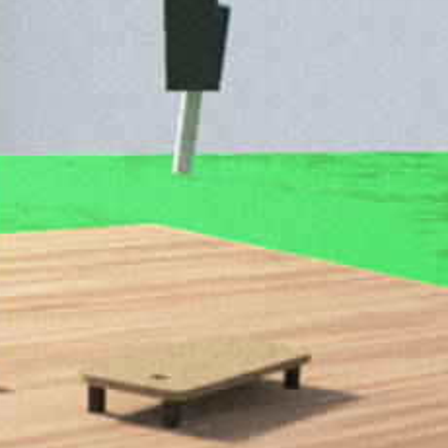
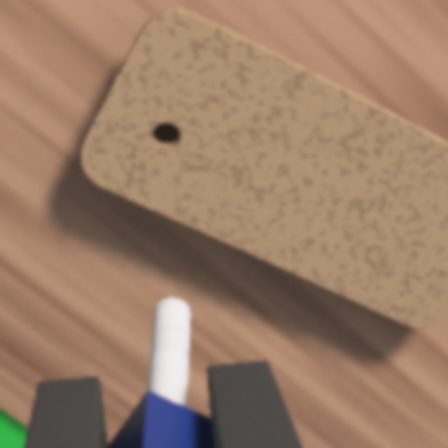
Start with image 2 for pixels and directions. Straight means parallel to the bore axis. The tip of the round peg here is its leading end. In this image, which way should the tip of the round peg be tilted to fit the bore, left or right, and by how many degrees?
Left, 3 degrees

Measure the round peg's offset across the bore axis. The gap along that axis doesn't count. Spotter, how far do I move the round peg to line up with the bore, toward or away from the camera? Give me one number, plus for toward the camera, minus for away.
+3.6 mm

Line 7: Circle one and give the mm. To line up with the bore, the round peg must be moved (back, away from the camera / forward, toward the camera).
Forward, toward the camera, 3.6 mm

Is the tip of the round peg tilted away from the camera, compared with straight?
No

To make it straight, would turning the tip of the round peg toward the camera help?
No
